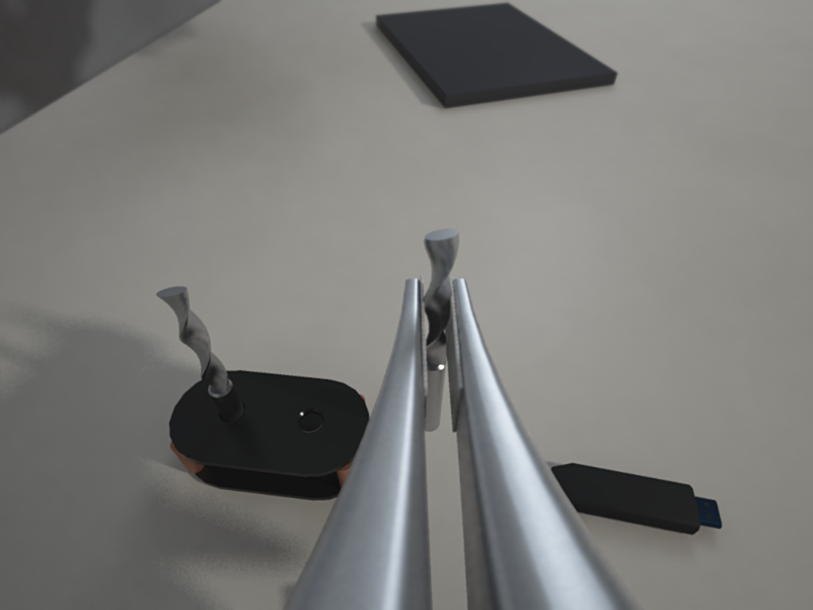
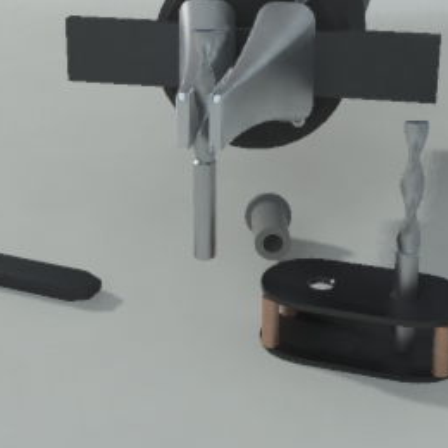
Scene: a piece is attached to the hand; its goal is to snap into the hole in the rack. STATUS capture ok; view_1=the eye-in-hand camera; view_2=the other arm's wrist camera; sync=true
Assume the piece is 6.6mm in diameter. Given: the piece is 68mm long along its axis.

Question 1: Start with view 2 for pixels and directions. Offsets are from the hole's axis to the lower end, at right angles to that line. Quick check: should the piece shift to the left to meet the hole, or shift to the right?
It should shift to the right.
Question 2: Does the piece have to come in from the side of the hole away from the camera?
Yes
